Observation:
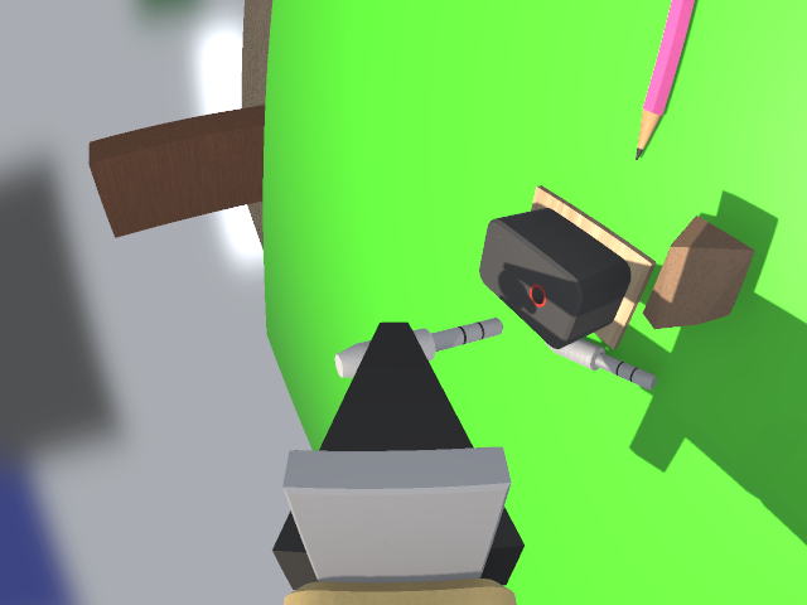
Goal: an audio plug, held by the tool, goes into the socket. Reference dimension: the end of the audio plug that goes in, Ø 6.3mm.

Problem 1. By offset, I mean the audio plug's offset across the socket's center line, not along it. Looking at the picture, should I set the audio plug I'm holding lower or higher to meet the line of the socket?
higher
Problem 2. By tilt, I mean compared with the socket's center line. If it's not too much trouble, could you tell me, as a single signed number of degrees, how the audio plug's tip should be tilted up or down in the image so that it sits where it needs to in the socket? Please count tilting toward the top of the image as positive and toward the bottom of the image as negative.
+5°
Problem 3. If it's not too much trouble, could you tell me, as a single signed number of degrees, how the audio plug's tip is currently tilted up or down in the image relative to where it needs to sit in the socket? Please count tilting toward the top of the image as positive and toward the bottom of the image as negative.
-5°
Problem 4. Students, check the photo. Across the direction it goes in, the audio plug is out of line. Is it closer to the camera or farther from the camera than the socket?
Farther
